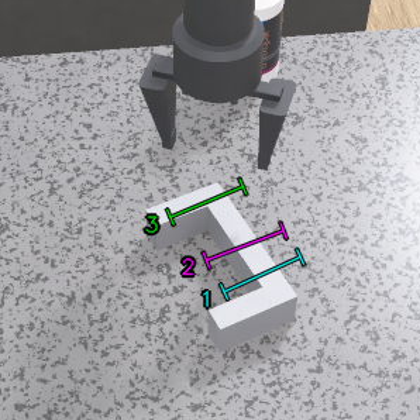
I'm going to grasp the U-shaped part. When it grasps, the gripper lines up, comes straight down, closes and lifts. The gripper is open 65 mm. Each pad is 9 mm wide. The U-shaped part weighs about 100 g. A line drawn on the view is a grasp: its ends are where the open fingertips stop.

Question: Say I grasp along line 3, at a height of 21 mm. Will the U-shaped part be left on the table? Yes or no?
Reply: Yes
